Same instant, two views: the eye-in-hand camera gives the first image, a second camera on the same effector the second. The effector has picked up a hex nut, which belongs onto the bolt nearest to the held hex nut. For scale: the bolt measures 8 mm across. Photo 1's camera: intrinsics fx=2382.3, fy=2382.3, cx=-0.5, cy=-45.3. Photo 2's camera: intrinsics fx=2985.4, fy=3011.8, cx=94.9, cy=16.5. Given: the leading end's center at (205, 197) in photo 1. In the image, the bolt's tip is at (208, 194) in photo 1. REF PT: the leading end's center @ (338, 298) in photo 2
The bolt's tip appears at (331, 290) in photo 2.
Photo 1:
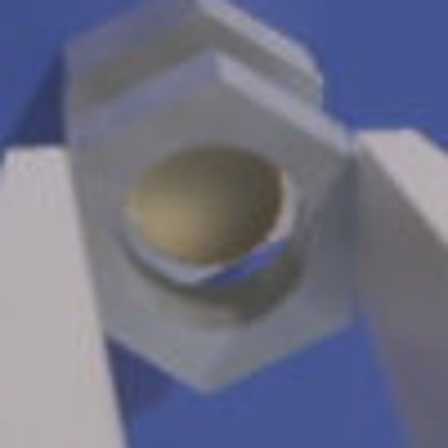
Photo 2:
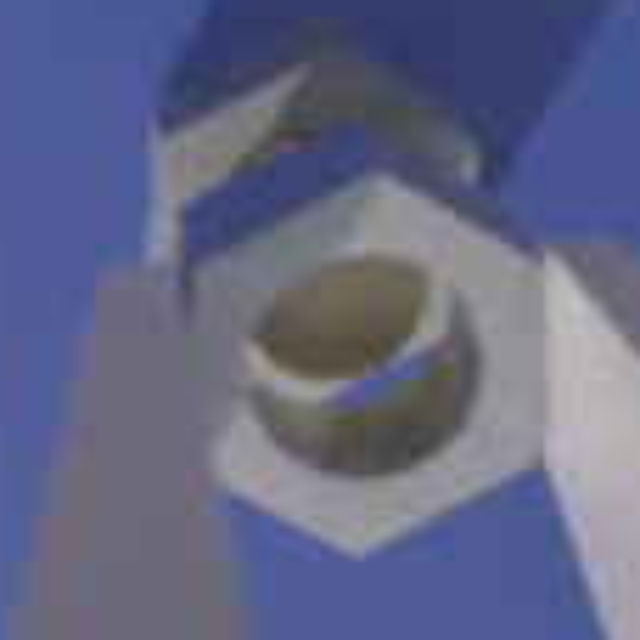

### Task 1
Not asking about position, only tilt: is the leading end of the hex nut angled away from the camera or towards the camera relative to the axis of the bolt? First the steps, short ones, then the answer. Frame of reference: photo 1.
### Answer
If it were straight, the hex nut would be seen about 19° from end-on
It's seen about 16° from end-on
Its tail end leans 19 - 16 = 3° towards the camera, so its leading end points away from the camera
=> away
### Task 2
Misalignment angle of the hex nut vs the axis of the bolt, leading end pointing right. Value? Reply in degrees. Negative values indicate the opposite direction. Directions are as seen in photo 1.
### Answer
+2
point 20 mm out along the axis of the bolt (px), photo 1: (260, 354)
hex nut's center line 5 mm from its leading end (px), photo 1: (211, 226)
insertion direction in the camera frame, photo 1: [-0.02, -0.22, 0.98]
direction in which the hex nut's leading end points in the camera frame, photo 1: [0.04, -0.17, 0.98]
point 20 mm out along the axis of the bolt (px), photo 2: (391, 492)
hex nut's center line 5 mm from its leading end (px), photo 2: (358, 348)
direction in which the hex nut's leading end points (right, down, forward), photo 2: [-0.07, -0.28, 0.96]
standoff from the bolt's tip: 0.7 mm
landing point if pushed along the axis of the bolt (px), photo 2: (336, 292)
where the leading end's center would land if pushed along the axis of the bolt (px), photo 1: (204, 192)
